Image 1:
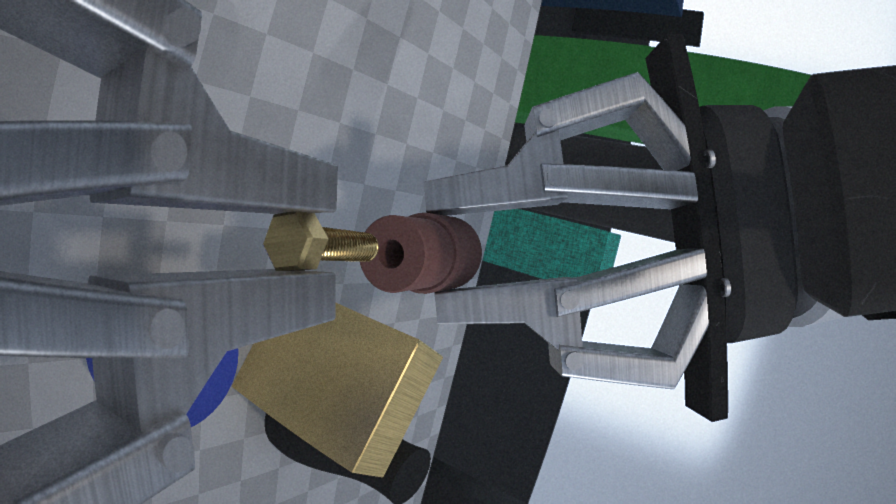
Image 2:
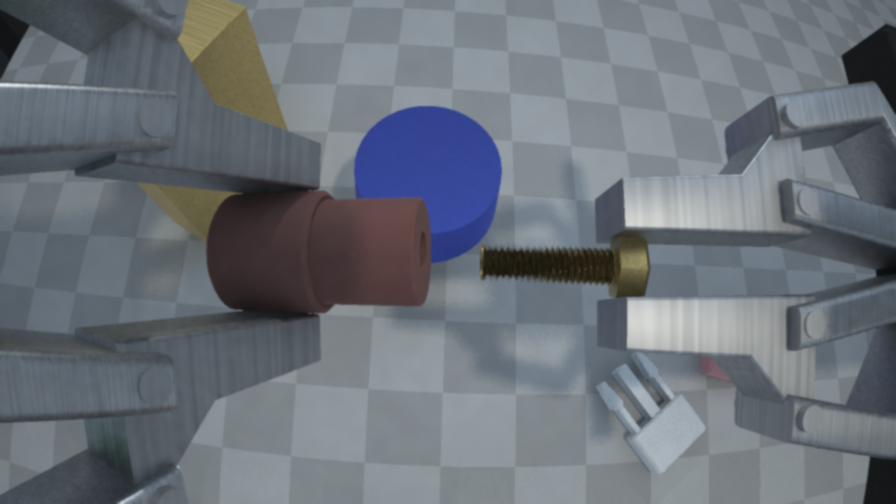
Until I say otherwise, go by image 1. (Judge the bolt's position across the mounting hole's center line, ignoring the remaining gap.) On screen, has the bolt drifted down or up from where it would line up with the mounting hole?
Up
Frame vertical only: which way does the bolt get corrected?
Toward the bottom
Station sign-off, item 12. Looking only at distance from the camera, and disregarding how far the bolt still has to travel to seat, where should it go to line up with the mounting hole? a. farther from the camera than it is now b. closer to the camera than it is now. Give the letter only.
b
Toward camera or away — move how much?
0.8 mm toward the camera.
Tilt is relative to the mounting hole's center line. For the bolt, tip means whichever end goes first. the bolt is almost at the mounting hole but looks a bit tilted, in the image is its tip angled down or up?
its tip is angled down.
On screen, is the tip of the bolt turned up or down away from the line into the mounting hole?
down
